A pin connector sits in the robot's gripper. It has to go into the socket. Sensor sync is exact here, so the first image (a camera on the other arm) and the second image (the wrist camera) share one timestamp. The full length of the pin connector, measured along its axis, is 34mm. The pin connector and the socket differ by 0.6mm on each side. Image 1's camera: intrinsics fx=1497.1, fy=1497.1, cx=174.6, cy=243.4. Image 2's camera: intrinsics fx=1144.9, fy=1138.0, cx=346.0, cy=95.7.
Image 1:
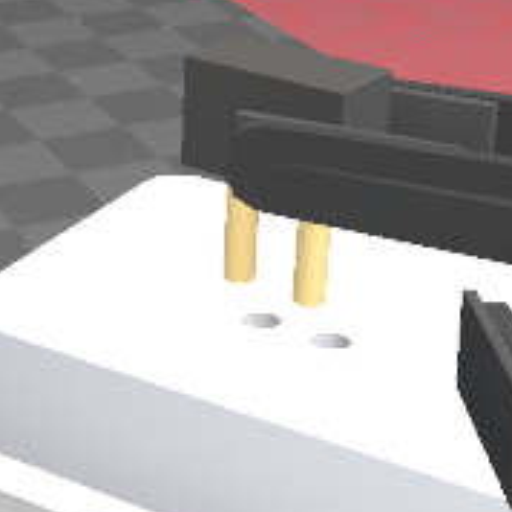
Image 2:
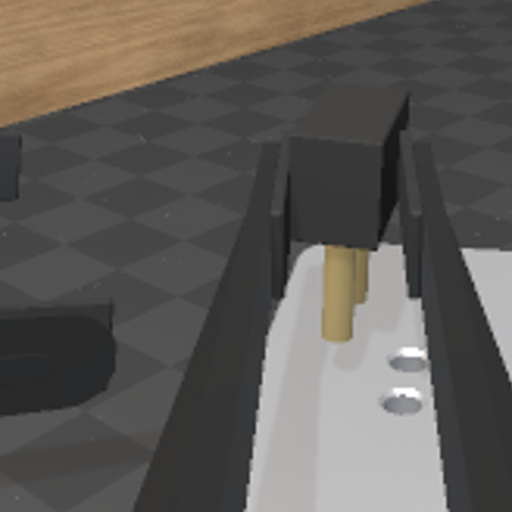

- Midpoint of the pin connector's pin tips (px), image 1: (273, 288)
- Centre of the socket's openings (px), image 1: (295, 327)
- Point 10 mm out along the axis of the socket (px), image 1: (298, 268)
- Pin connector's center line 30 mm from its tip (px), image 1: (286, 90)
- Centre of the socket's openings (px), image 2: (405, 380)
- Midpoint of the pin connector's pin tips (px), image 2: (345, 315)
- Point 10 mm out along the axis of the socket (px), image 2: (406, 324)
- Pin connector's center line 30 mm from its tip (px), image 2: (352, 136)
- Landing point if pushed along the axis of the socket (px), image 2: (345, 378)
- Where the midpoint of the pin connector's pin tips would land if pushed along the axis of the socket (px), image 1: (270, 355)
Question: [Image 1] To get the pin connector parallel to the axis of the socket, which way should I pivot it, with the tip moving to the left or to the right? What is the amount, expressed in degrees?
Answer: Right, 1°
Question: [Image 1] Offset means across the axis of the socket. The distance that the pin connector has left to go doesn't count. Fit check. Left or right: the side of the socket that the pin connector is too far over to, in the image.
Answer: Left
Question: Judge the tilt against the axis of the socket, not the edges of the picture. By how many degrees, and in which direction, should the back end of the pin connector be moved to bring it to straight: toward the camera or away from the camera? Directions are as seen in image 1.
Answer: 2°, toward the camera
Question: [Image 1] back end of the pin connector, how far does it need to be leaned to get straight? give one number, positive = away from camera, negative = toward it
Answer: -2°
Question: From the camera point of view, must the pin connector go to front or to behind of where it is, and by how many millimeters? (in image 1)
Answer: To behind, 9.0 mm
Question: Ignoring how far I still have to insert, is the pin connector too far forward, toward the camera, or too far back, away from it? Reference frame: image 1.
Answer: It's too far forward.
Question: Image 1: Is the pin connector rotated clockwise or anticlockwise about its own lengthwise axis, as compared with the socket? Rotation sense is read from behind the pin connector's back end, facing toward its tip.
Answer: Clockwise
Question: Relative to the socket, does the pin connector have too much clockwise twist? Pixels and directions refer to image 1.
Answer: Yes.
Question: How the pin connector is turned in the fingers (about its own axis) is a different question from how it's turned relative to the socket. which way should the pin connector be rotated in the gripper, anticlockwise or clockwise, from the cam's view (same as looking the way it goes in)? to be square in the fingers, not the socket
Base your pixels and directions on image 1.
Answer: anticlockwise
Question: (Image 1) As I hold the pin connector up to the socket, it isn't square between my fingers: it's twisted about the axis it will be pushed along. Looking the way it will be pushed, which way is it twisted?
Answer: Clockwise
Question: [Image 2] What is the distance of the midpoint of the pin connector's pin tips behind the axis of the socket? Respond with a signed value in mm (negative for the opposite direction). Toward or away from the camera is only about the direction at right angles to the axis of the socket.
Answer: 0.1
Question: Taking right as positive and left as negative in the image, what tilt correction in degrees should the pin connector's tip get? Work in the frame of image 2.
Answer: 2°
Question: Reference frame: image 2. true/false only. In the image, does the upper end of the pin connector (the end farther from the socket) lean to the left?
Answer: false
